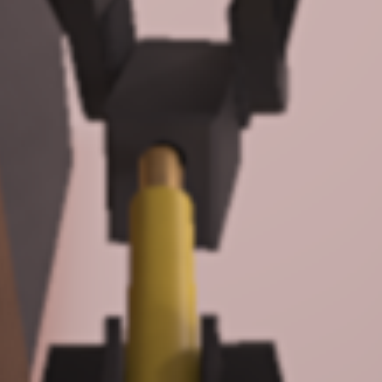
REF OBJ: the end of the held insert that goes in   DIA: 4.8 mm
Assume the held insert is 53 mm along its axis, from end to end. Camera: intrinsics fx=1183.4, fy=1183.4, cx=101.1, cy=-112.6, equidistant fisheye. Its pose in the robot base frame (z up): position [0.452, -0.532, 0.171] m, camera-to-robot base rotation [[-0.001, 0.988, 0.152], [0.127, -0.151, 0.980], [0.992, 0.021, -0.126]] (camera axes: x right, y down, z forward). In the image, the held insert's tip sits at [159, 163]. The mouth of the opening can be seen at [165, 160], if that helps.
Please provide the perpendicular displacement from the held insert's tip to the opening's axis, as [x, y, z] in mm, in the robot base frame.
[1.9, 0.2, -0.1]
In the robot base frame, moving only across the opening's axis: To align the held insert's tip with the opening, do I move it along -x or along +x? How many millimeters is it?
+x, 1.9 mm
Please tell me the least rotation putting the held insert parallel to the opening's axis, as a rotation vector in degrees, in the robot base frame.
[10, 1, 1]
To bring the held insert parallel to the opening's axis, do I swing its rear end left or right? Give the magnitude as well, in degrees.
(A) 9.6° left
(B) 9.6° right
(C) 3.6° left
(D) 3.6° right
A
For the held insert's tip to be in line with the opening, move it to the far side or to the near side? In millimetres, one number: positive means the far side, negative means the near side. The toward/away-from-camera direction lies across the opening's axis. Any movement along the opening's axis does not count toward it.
1.8
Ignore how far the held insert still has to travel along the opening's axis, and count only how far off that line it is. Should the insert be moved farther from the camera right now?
Yes
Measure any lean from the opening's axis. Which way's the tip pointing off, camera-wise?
Away from the camera.
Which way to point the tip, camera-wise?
Toward the camera.
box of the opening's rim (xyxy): [145, 142, 184, 178]
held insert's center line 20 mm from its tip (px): [160, 243]
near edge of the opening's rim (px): [171, 143]
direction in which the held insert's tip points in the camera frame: [0.04, -0.22, 0.97]
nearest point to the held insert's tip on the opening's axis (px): [158, 176]
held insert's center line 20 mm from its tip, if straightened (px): [127, 244]
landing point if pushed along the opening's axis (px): [166, 147]
